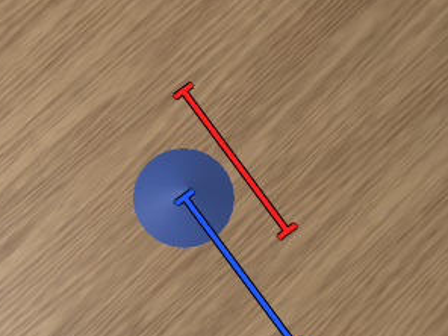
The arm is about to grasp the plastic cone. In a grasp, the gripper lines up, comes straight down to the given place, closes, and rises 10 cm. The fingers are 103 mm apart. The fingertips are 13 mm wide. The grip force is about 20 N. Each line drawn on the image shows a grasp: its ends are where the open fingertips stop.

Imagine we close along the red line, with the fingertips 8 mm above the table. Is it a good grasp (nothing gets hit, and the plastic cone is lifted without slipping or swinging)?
No
